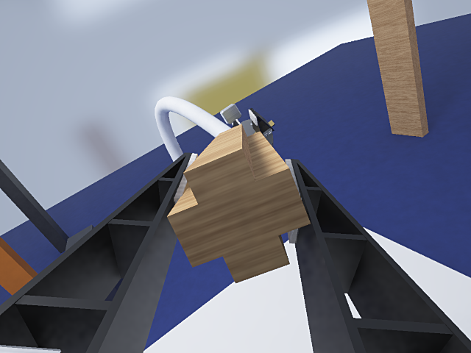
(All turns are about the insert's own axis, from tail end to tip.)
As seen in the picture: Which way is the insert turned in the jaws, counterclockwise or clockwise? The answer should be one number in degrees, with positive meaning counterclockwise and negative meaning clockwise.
26

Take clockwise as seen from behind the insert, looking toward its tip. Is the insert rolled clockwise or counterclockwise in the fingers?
Counterclockwise

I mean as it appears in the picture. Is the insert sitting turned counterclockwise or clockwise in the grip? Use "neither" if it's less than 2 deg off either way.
Counterclockwise

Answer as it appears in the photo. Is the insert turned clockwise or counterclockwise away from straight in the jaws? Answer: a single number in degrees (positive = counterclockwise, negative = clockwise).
26
